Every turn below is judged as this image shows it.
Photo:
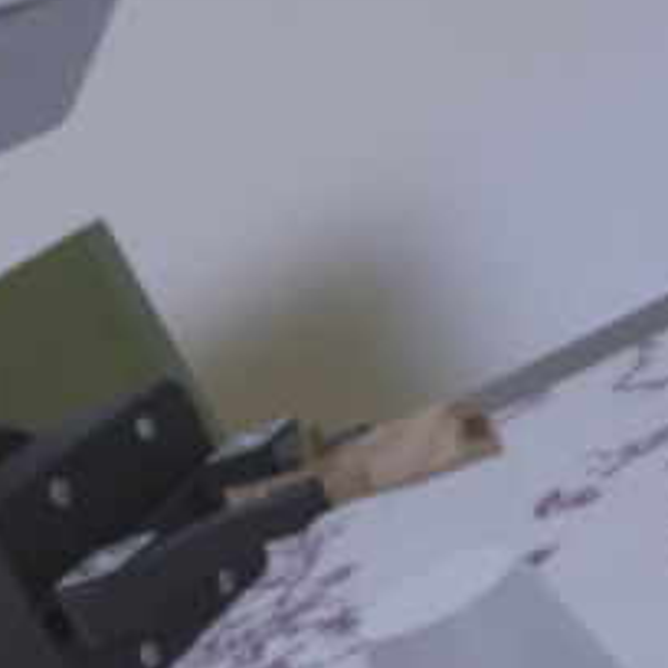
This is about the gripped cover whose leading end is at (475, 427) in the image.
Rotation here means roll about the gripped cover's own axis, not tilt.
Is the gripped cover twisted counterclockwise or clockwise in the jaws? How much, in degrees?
21° clockwise
